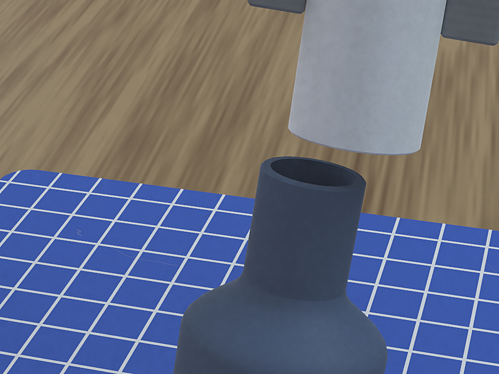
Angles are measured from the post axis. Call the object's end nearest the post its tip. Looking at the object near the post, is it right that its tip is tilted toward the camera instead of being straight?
Yes
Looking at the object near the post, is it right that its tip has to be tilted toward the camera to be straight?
No
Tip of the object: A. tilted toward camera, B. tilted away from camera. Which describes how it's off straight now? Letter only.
A
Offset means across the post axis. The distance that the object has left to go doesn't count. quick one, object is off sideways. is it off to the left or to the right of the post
to the right
